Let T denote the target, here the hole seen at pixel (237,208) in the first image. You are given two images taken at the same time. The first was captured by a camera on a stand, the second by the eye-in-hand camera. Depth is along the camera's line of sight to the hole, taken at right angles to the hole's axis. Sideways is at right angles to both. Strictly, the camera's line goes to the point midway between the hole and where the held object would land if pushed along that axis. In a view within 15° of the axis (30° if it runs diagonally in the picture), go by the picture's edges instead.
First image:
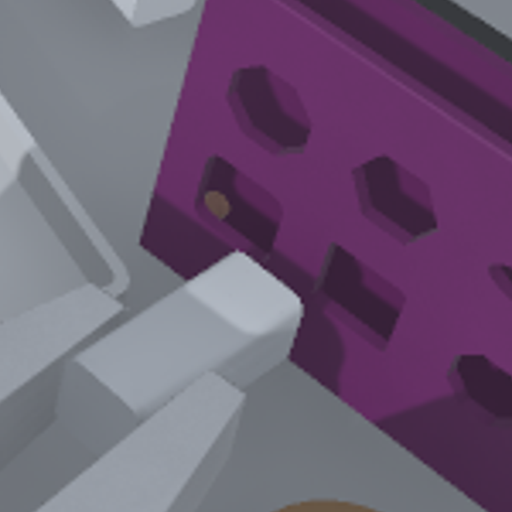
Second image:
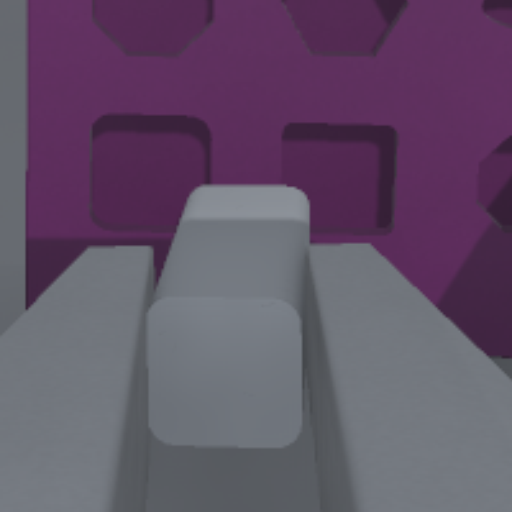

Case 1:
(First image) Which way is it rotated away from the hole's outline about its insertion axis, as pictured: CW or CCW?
CCW
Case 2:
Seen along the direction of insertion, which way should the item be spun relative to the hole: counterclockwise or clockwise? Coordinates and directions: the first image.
It should be spun clockwise.
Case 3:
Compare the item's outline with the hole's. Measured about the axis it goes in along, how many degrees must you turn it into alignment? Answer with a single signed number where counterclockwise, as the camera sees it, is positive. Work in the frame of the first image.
-2 degrees
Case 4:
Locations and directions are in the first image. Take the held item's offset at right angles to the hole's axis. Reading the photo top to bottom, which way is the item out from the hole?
Toward the bottom
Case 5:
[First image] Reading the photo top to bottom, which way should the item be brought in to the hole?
Toward the top
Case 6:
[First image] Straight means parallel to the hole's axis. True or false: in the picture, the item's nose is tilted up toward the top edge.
False
